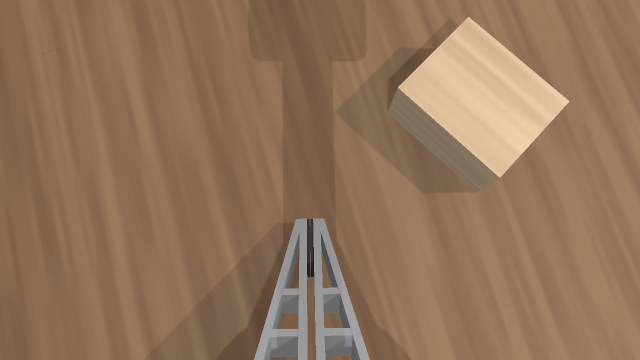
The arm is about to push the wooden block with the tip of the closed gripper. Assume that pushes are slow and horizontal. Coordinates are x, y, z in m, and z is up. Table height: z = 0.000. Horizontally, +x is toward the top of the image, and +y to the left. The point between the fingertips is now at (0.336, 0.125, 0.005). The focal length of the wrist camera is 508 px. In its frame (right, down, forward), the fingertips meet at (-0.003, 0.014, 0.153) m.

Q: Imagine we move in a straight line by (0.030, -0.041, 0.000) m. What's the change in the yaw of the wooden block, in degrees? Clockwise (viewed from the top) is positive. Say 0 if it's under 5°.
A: 0

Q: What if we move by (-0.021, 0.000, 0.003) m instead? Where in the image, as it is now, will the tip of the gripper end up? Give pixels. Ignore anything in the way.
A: (309, 297)

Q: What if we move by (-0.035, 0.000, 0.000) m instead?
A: (309, 347)
